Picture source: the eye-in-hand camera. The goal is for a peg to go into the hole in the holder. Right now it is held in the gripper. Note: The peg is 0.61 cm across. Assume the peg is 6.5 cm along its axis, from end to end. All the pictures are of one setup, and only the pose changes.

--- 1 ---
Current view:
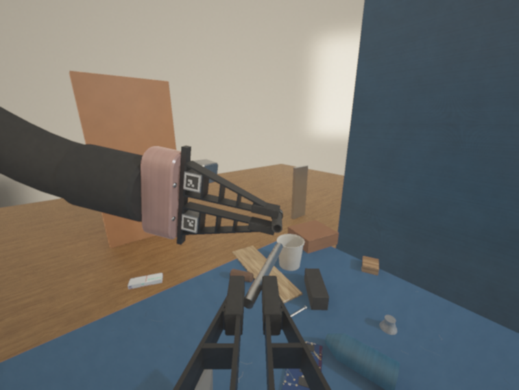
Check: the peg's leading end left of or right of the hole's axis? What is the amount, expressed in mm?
1.3 mm right

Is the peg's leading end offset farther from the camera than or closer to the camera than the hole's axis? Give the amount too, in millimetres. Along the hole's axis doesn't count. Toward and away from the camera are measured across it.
2.4 mm farther

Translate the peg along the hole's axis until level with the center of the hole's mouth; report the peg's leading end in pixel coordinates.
(278, 231)

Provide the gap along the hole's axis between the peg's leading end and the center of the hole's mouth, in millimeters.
24.6

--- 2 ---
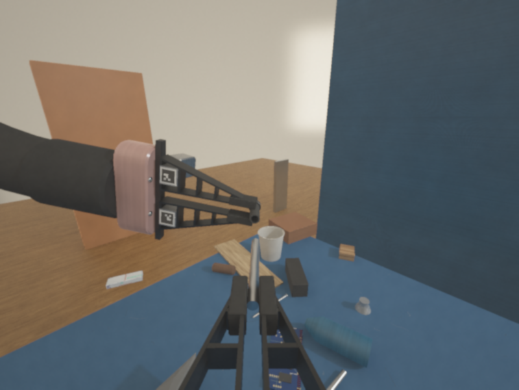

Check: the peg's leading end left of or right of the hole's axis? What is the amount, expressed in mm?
0.8 mm right

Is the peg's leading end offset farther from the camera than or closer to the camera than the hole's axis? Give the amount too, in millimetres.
4.7 mm farther

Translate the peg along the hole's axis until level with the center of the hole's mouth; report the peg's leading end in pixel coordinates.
(255, 223)

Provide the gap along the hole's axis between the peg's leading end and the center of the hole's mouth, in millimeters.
29.8

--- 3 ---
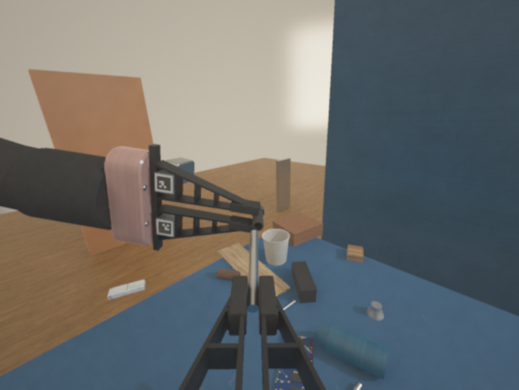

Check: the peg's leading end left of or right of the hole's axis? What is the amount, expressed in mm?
3.1 mm left

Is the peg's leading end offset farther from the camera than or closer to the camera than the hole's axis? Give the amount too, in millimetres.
2.0 mm closer

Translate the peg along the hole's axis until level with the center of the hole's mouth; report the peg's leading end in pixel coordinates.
(254, 224)

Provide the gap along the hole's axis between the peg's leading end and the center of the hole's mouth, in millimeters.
14.6

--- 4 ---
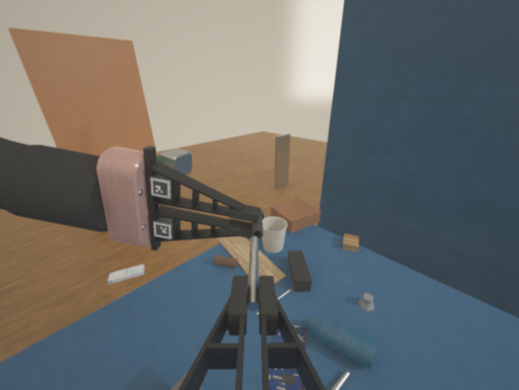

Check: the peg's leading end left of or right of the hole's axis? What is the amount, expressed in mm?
2.5 mm left

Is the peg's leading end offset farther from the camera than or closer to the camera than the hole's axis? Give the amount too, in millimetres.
2.4 mm closer

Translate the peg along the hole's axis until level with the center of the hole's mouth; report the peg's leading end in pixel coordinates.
(254, 232)

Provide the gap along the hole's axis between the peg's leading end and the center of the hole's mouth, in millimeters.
9.6

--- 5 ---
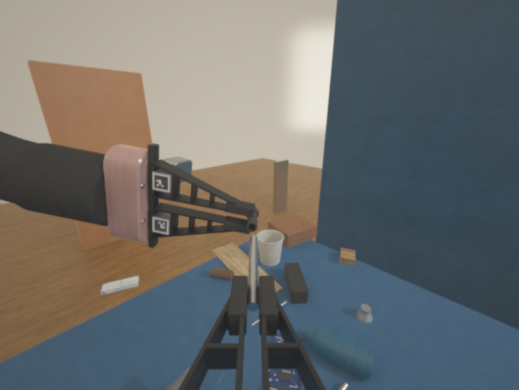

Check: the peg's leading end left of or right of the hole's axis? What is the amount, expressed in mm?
1.6 mm right

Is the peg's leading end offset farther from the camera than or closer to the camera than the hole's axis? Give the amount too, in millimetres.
0.7 mm closer

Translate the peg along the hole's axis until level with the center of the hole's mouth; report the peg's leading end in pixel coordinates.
(253, 226)

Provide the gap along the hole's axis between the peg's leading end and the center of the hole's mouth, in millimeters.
18.8

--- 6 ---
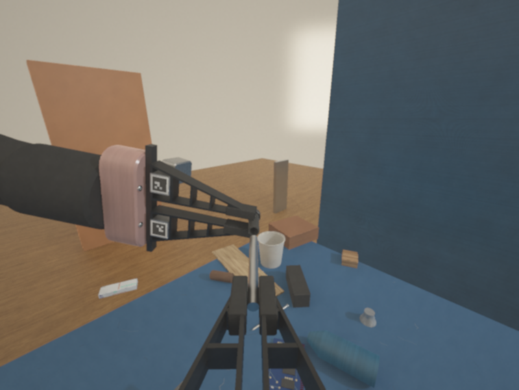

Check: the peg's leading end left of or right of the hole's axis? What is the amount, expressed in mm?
0.1 mm left

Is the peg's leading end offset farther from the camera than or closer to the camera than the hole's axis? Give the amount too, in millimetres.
0.1 mm closer

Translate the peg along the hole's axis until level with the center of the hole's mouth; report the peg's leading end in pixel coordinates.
(253, 231)

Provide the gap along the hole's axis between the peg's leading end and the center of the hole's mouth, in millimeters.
11.3

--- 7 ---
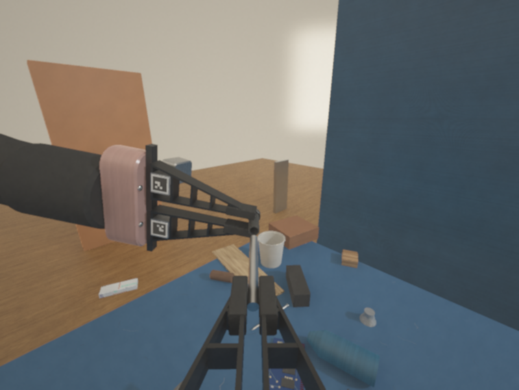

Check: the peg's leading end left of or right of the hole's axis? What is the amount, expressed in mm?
0.0 mm

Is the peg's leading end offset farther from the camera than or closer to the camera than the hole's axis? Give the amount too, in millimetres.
0.0 mm

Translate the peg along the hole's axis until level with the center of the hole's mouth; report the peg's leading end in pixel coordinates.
(253, 230)

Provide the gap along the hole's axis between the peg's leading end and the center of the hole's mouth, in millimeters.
11.8
